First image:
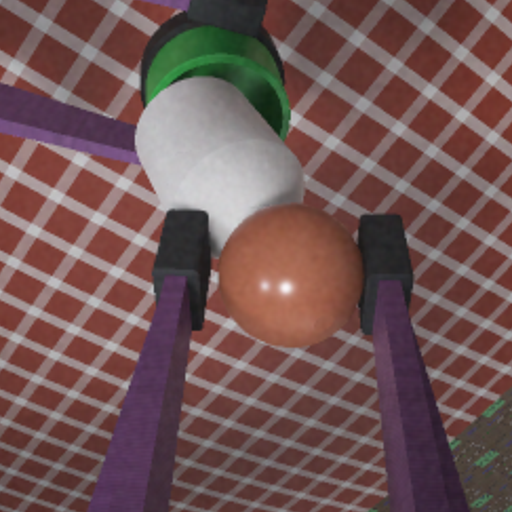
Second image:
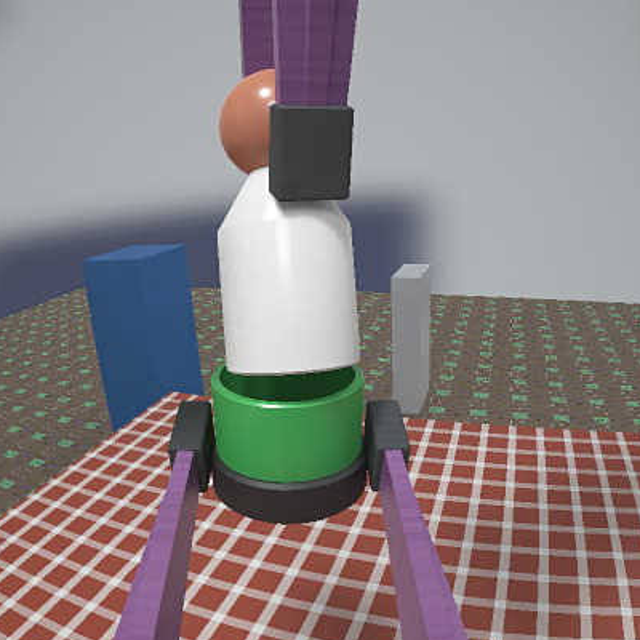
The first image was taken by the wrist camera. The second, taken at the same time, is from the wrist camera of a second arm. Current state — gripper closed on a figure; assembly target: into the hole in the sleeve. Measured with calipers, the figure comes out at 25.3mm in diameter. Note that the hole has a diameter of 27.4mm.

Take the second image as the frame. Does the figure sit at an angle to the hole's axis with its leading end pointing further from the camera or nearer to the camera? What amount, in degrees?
nearer, 14.9°
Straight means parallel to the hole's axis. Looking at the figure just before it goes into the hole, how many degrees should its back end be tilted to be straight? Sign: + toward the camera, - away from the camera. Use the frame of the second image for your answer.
+14.9°
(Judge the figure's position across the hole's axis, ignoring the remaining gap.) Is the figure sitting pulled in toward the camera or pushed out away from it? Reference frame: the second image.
Pulled in toward the camera, 5.2 mm.
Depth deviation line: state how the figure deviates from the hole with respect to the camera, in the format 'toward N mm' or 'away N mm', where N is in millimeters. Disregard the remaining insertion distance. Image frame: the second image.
toward 5.2 mm
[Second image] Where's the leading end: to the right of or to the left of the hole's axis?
right
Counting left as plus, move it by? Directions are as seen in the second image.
1.3 mm
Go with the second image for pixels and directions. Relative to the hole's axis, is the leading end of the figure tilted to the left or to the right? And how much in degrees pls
right, 3.1°
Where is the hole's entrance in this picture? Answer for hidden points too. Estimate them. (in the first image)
(218, 121)
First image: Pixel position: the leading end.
(194, 131)
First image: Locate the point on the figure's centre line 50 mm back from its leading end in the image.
(299, 287)
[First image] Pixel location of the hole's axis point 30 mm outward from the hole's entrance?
(233, 205)
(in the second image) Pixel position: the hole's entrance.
(287, 373)
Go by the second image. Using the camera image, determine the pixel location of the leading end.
(293, 366)
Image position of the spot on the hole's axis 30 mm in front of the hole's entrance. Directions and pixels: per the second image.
(284, 223)
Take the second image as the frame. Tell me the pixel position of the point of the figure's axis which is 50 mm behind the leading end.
(275, 111)
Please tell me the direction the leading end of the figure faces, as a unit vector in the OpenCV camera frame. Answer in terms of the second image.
[0.07, 1.00, 0.03]
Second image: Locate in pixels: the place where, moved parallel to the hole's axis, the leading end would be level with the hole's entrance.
(294, 383)
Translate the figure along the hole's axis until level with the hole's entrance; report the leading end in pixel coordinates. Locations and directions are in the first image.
(193, 123)
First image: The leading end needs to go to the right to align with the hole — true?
yes
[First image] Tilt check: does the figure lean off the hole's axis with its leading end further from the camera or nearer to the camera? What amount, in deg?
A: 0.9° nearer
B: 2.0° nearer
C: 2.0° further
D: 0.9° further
B
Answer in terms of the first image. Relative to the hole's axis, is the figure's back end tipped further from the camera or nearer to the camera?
further
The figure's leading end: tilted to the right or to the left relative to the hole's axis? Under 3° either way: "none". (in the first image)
left
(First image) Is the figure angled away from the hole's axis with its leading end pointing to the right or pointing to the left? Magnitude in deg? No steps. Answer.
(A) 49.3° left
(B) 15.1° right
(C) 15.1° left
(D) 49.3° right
C
